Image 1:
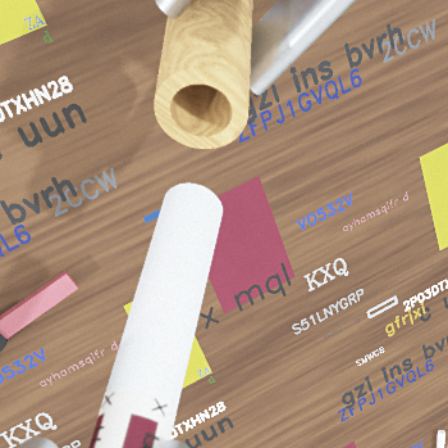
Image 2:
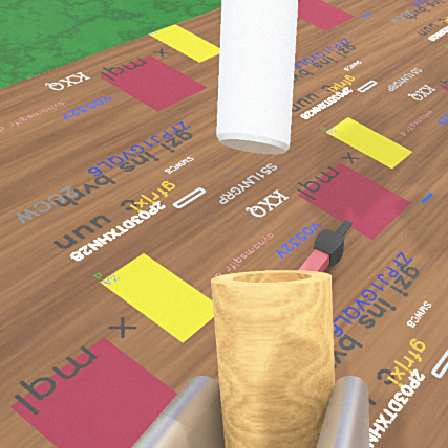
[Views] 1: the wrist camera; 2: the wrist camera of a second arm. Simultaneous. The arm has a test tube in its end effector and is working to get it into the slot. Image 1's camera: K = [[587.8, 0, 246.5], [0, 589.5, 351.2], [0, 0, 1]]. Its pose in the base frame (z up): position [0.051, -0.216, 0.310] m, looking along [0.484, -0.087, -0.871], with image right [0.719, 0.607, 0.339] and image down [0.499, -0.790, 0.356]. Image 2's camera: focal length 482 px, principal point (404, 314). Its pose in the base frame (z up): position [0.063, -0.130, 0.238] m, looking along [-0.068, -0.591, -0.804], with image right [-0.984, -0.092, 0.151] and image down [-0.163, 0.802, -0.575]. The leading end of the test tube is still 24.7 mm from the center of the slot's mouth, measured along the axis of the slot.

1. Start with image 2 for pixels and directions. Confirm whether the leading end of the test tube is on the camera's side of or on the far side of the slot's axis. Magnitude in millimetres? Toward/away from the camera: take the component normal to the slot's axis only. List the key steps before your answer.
Image 2: tip at (253, 147), slot at (272, 277)
Image 1: tip at (194, 203), slot at (201, 111)
Let g be the gap along the axis, d the offset away from image 2's camera, and s the offset to the right in image 2
s ≈ -2.1 mm
In image 2 it looks 25.1 mm out along the axis: 0.99 g + 0.13 d = 25.1
In image 1 it looks 19.2 mm out along the axis: 0.62 g + 0.74 d - 0.27 s = 19.2
Solving: g = 24.8 mm, d = 4.4 mm
Answer: far side, 4.4 mm
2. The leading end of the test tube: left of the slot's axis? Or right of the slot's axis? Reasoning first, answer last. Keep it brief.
Tip at (253, 147), slot at (272, 277)
Gap along the axis ≈ 24.7 mm
Pushed straight in, it lands at (261, 274)
Its miss has a component of 11.1 px left
Scale that way ≈ 5.22 px/mm
Offset = 11.1 / 5.22 = 2.1 mm
Answer: left
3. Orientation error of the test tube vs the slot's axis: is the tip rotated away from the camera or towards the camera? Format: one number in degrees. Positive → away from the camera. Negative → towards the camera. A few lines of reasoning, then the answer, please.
If it were straight, the test tube would be seen about 97° from end-on
It's seen about 100° from end-on
Its rear end leans 100 - 97 = 3° away from the camera, so its tip points towards the camera
Answer: -3
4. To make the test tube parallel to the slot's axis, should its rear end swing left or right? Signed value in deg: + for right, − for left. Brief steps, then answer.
Tip at (253, 147)
20 mm back along its center line: (259, 37)
If it were straight, that would be at (246, 32)
The difference has a component of 12.5 px right
At about 5.68 px/mm, that's 12.5 / 5.68 = 2.2 mm
Its rear end leans asin(2.2 / 20) = 6° that way, so its tip points left
Answer: -6
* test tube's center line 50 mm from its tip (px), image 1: (141, 403)
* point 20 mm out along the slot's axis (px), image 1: (195, 171)
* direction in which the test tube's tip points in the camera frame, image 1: [0.15, -0.86, 0.49]
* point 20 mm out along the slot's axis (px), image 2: (266, 170)
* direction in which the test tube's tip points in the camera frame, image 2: [-0.09, 0.99, 0.12]
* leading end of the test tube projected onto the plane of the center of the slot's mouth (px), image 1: (201, 128)
